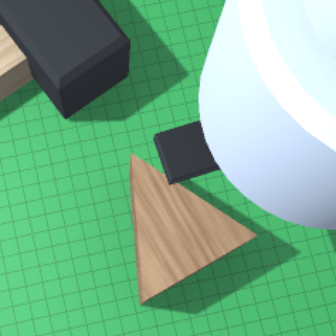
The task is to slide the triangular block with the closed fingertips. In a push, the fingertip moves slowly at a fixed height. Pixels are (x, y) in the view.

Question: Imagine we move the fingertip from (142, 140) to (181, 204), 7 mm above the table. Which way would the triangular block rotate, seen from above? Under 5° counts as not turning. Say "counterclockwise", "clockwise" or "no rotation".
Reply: no rotation
